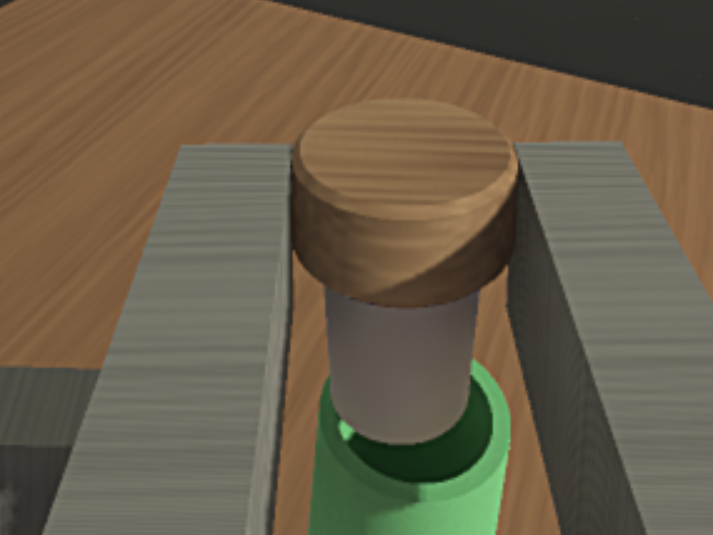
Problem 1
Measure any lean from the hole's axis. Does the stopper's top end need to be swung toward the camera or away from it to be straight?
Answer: The top end needs to be swung toward the camera.

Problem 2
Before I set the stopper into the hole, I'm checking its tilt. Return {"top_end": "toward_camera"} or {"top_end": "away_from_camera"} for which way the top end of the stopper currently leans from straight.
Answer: {"top_end": "away_from_camera"}

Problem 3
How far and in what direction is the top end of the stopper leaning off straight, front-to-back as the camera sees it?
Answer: 4° away from the camera

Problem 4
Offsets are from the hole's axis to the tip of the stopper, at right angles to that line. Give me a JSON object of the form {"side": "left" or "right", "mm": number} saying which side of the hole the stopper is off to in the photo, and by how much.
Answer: {"side": "left", "mm": 2.2}

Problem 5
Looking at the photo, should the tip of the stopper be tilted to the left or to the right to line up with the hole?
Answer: To the left.

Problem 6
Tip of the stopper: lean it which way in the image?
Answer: Left

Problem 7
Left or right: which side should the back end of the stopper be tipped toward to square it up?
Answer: Right
